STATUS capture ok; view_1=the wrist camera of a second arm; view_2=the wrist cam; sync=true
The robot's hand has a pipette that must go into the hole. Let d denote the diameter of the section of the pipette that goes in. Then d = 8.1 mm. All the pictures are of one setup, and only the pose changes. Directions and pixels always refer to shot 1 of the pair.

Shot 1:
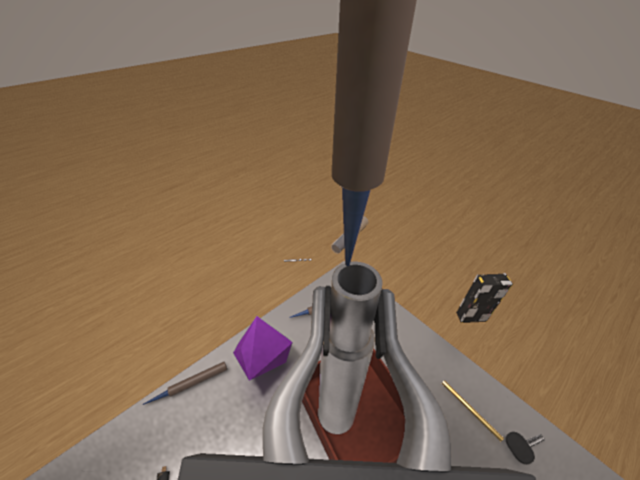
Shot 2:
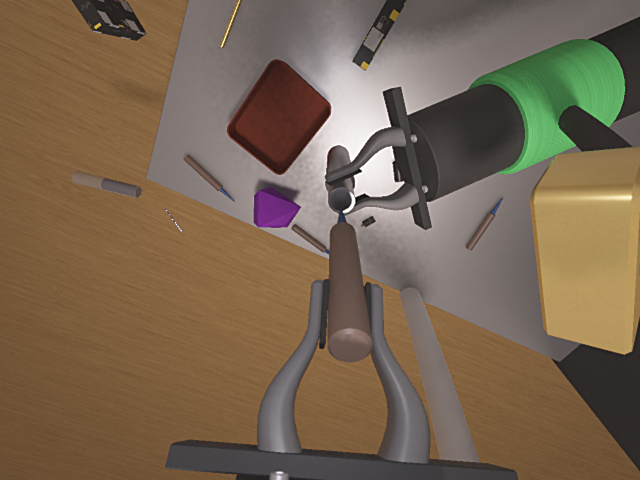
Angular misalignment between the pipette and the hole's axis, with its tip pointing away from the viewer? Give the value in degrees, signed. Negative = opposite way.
0
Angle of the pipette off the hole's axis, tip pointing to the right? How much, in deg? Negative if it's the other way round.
0
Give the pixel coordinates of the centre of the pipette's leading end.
[347, 264]

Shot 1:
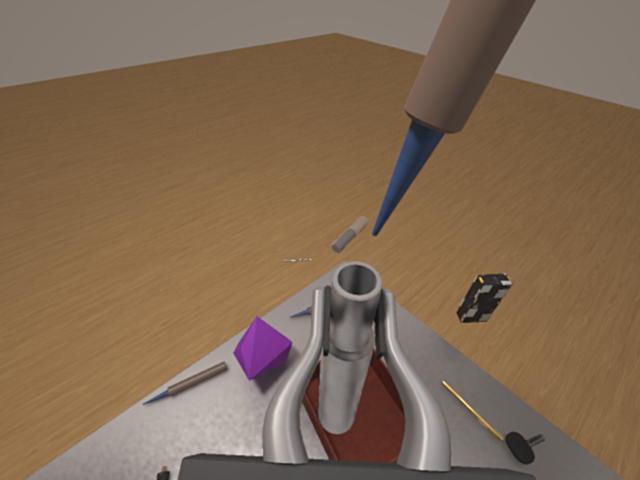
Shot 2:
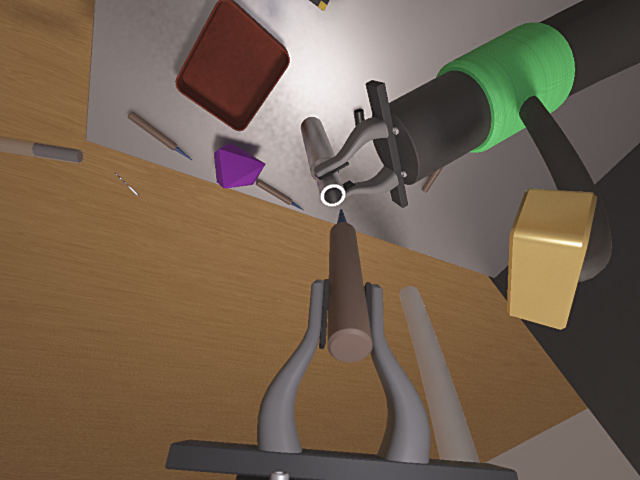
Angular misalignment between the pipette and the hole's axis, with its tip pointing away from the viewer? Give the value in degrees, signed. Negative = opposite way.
-8
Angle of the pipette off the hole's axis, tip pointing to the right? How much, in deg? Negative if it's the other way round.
-14
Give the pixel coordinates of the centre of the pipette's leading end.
[374, 234]

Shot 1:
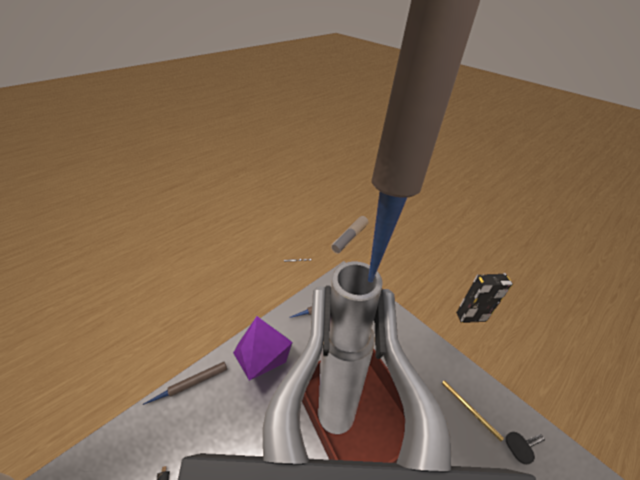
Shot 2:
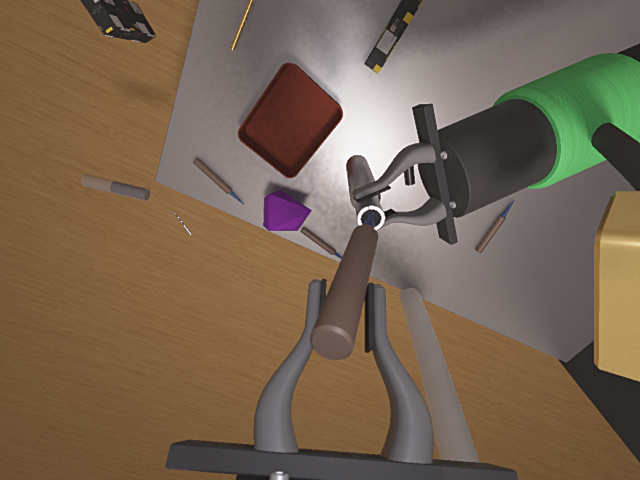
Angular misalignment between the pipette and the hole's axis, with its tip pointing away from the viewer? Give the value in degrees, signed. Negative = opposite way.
-12
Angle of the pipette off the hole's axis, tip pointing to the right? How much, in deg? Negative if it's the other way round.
-3
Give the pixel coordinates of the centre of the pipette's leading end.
[370, 280]

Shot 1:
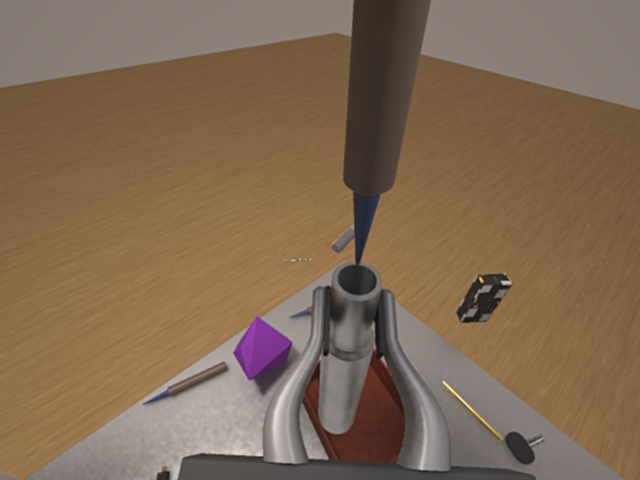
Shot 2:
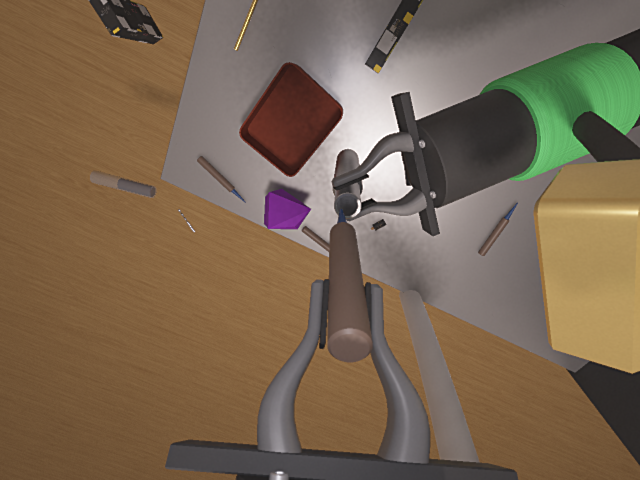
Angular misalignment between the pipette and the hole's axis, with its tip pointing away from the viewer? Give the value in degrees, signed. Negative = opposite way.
2
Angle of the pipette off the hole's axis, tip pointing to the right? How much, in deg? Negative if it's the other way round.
1
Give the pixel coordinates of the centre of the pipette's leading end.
[357, 262]
